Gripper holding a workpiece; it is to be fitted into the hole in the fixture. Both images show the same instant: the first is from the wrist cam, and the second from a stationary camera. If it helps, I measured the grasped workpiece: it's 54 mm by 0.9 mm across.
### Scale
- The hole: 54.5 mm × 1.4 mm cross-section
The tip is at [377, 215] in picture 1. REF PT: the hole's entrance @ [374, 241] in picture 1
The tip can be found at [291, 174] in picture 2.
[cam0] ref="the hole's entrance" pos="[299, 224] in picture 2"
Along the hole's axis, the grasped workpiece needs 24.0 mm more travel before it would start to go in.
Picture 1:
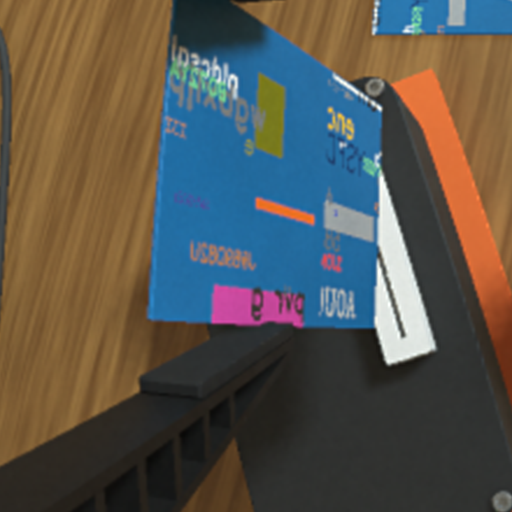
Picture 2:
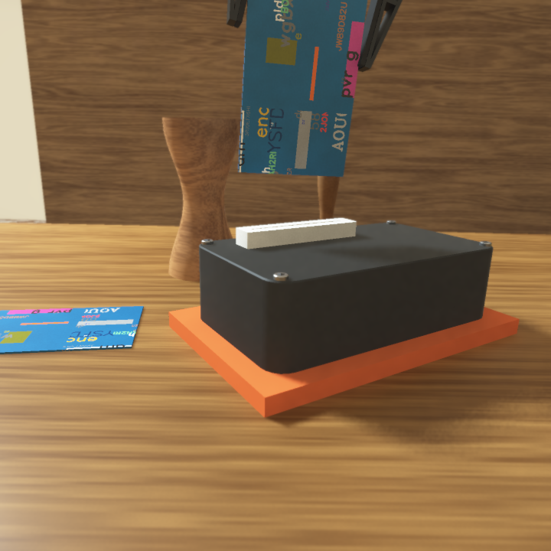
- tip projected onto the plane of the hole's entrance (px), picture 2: [290, 222]
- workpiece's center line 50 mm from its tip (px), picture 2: [302, 65]
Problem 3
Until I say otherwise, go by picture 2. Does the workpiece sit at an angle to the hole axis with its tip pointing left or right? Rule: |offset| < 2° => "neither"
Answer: left
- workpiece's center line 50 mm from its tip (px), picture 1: [278, 178]
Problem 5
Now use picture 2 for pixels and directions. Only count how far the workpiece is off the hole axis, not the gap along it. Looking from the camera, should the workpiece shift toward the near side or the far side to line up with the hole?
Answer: Near side
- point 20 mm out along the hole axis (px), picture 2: [300, 184]
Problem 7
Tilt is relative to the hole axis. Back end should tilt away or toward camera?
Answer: away
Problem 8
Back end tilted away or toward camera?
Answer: toward
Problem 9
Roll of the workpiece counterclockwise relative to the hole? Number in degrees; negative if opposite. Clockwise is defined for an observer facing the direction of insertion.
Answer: -19.6
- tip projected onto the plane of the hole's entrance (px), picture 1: [399, 231]
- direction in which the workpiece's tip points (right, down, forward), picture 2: [-0.08, 0.92, 0.38]
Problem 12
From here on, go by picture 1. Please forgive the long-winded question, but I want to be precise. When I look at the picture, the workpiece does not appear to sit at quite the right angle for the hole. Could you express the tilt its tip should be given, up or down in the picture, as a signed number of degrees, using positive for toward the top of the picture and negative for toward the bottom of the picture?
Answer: -1.6°
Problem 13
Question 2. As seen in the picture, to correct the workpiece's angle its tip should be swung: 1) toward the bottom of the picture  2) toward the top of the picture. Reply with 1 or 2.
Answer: 1
